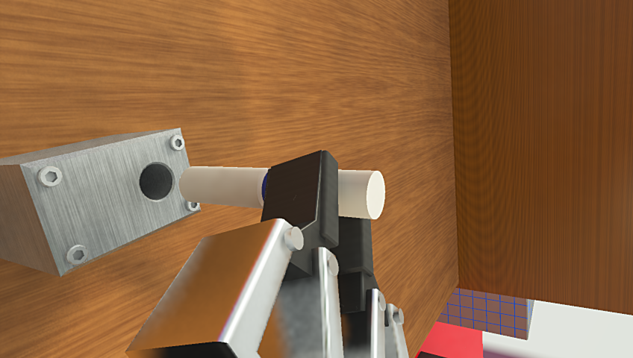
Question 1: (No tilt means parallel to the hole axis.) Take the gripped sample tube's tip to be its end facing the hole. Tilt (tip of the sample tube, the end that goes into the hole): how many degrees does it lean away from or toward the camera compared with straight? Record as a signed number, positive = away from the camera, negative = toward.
-3°

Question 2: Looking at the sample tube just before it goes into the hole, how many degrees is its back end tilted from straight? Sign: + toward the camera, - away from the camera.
-3°

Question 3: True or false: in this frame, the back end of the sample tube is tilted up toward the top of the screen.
False

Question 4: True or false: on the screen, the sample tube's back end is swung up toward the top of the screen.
False

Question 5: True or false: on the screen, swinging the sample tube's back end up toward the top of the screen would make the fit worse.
False

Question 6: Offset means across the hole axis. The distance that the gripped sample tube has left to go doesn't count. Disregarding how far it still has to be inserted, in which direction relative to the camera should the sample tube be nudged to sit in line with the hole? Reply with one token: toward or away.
toward

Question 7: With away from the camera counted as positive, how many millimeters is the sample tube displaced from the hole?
4.4 mm
